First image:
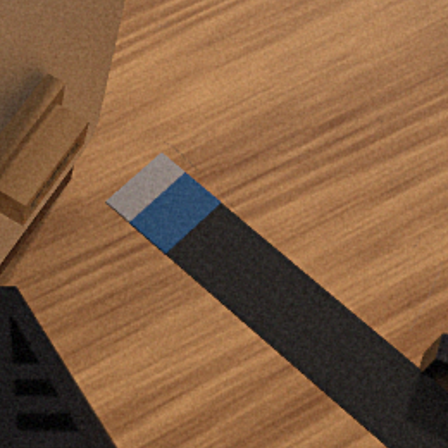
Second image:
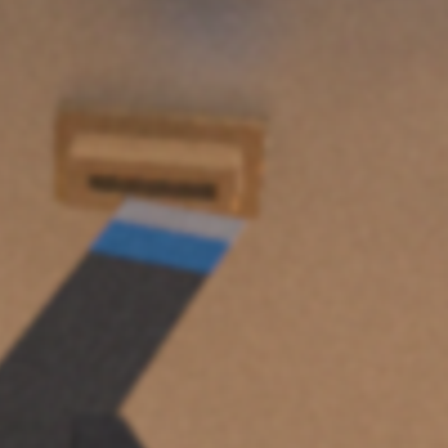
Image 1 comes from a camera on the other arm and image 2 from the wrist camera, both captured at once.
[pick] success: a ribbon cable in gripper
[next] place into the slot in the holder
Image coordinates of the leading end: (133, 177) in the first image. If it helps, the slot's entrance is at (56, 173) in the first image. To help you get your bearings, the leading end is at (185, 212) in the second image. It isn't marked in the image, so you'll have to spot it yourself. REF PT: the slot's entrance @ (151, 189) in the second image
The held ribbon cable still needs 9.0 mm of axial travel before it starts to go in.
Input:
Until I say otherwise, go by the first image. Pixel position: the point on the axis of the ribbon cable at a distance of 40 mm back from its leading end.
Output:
(388, 394)
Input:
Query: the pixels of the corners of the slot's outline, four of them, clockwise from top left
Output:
(80, 138), (78, 145), (31, 209), (32, 202)
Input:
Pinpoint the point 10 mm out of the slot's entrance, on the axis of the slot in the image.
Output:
(123, 212)
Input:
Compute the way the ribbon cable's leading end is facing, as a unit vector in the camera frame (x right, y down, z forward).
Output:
[-0.70, -0.65, 0.31]
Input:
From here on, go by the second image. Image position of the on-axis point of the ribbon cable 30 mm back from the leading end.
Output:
(61, 381)
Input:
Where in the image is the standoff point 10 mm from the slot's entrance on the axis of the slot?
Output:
(138, 239)
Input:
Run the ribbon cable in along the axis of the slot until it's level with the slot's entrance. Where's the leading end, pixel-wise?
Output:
(194, 168)
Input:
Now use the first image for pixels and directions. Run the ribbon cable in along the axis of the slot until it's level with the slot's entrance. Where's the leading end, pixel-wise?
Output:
(73, 143)
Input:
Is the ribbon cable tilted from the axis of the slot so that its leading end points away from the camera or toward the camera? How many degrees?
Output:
away, 6°
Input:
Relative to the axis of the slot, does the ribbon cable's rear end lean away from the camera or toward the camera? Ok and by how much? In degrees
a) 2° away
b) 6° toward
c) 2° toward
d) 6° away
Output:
b
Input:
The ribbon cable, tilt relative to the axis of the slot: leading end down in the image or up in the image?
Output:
up
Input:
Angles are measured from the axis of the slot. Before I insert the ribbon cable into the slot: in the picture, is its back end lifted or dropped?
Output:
Dropped
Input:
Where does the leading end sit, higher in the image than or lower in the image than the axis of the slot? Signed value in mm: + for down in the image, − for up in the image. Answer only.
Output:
-4.4
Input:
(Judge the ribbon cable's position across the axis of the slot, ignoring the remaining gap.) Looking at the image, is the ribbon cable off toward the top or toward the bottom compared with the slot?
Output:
It's off toward the top of the image.
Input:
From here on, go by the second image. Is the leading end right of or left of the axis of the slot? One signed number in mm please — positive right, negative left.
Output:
+3.4
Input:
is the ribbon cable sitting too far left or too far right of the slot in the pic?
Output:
too far right
